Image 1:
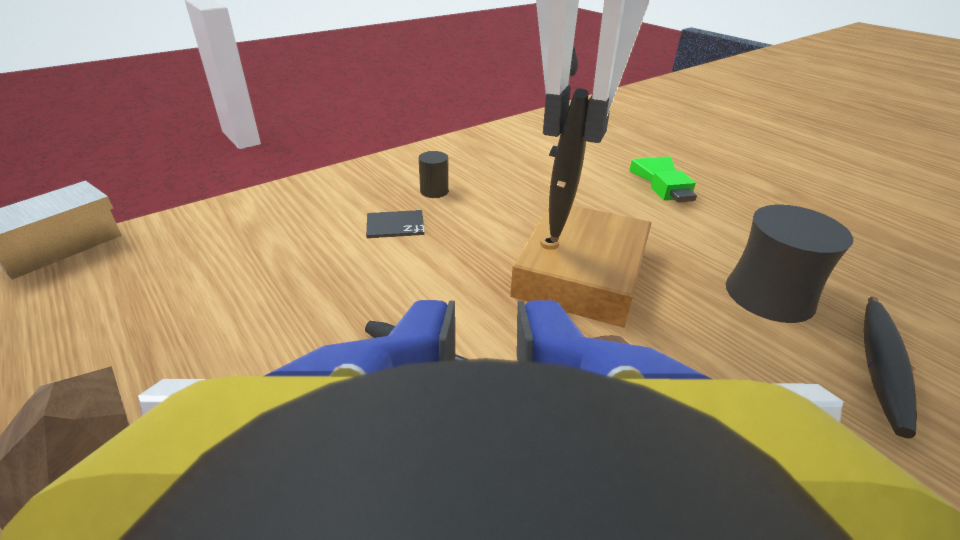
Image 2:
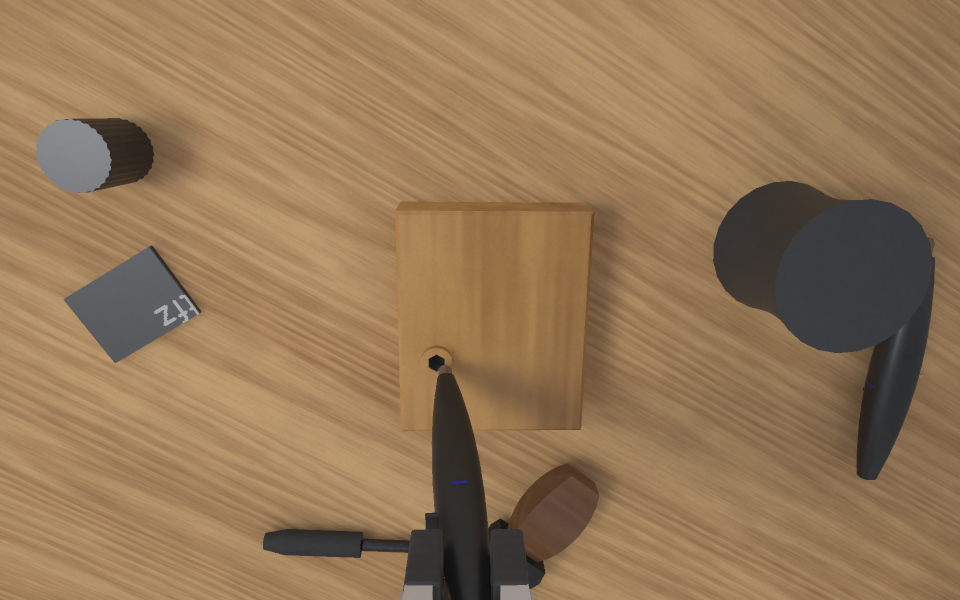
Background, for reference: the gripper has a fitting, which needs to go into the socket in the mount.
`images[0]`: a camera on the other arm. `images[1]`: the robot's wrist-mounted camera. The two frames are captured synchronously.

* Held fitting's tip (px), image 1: (554, 240)
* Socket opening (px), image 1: (550, 240)
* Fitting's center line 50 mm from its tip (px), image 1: (569, 159)
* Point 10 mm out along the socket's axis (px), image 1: (552, 222)
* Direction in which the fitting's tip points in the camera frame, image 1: [0.01, 0.60, 0.80]
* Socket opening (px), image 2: (436, 363)
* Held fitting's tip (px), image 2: (444, 368)
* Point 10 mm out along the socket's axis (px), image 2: (435, 377)
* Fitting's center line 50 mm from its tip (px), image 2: (460, 512)
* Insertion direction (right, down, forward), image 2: [-0.04, -0.28, 0.96]
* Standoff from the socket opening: 1.3 mm
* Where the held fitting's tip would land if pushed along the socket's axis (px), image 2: (444, 366)
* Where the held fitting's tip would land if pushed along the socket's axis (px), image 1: (554, 242)

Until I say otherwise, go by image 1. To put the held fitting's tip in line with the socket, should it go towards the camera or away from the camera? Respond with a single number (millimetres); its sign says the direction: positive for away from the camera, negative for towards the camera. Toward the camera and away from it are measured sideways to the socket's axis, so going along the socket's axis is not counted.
+1.5

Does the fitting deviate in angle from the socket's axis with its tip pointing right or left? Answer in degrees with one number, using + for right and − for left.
-2

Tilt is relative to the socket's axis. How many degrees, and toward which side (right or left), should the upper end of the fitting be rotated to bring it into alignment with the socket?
2° to the left

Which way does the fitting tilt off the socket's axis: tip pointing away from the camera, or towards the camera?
Away

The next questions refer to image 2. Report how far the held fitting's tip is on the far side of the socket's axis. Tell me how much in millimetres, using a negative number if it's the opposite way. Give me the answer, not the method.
+0.9

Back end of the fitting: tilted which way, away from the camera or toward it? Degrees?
Away from the camera, 16°
